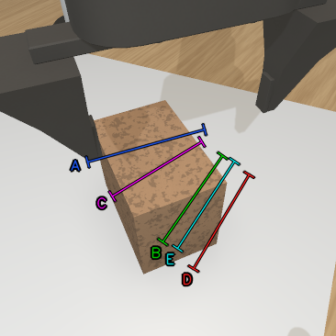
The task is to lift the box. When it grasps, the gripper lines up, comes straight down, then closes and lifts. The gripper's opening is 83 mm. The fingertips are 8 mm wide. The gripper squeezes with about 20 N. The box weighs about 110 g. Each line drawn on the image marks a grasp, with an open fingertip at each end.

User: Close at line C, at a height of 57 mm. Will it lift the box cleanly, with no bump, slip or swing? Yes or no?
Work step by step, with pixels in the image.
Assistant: Open fingertips: [112, 196] and [201, 141]
Way in: clear.
The fingers overlap it by 18 mm from their tips.
Width at the pads: 65 mm
Once gripped, the pads press on it about 15° from head-on.
Weight: about 110 g
Center of mass: [154, 183], 4 mm horizontally from the middle of where it's gripped
The pads can hold that.
Answer: Yes
